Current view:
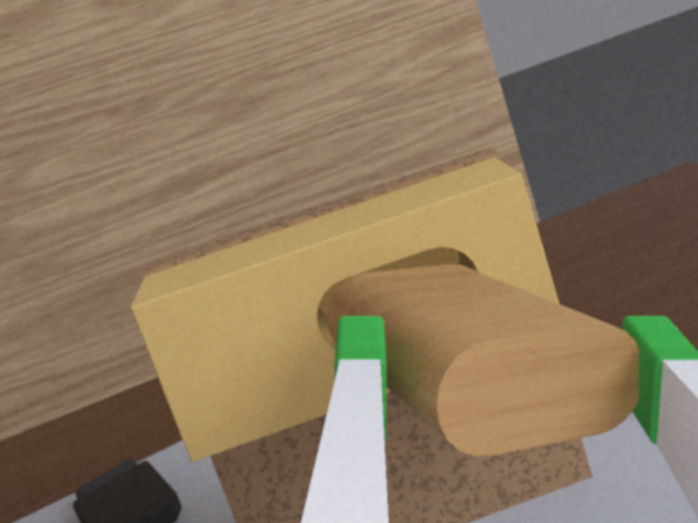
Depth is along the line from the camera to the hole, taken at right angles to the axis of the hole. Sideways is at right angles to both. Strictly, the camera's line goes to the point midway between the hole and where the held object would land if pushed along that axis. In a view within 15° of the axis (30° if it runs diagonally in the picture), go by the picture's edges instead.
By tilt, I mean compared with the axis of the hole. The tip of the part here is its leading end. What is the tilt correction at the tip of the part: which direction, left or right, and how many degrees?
Right, 15°

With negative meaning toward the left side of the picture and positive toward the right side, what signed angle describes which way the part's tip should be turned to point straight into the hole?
+15°

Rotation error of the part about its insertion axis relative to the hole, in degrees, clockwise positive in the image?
+18

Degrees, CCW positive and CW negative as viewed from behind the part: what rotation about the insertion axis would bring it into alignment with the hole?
18°

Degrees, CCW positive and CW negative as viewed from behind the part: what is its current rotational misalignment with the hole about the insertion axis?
-18°

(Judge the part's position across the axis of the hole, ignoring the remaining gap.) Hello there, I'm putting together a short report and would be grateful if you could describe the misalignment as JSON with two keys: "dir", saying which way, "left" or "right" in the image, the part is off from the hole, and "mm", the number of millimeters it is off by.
{"dir": "right", "mm": 1.3}
